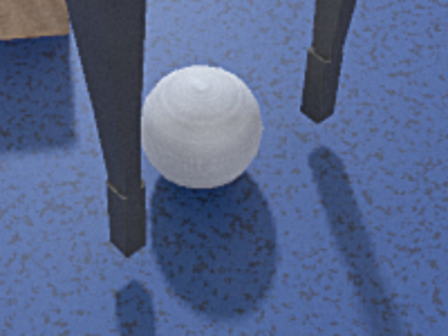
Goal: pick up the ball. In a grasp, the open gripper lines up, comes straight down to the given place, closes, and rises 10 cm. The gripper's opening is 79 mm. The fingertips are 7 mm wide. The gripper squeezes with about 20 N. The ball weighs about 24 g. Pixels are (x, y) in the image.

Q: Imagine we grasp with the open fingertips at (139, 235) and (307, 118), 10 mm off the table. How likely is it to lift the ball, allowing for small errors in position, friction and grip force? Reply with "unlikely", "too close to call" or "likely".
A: too close to call
